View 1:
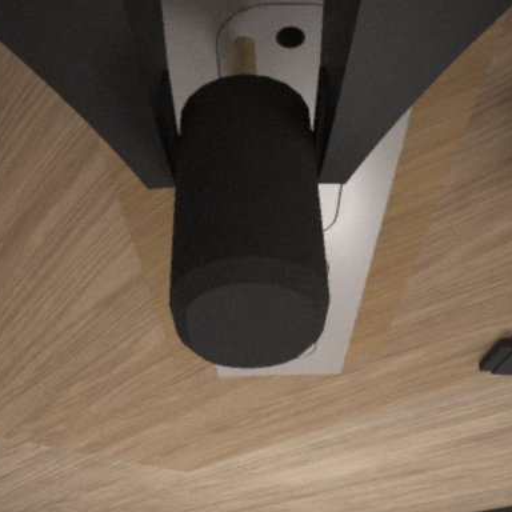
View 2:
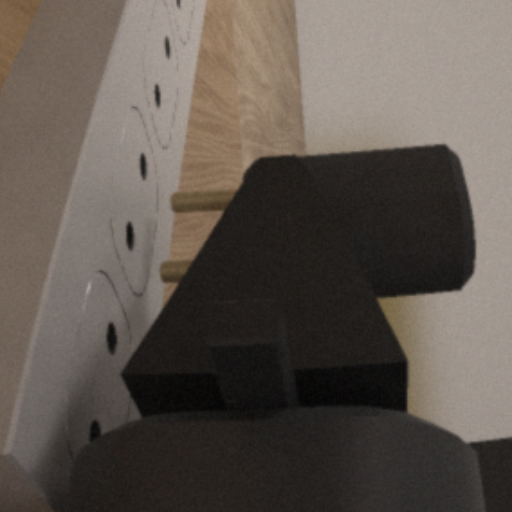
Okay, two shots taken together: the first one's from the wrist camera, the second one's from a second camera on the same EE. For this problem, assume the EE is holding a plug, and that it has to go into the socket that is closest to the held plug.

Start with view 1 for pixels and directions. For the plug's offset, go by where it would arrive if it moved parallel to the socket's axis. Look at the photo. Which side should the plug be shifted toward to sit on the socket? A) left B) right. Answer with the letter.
B
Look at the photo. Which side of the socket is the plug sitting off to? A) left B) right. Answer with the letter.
A
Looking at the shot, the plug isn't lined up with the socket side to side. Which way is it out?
Left
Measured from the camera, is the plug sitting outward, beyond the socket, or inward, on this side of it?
Inward
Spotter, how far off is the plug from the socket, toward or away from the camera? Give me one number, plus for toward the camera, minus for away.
+2 mm
